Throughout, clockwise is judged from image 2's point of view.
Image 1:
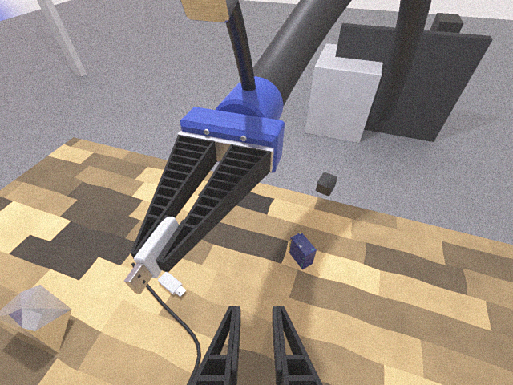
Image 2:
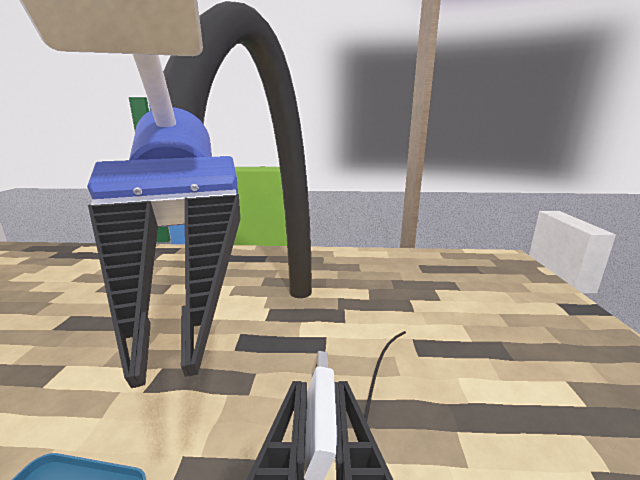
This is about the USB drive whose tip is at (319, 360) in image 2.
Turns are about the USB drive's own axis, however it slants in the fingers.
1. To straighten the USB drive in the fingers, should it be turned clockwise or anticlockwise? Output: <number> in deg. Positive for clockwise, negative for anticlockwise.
-16
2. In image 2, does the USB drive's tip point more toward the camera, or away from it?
away
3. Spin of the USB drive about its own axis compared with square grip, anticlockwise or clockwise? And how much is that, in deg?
clockwise, 16°
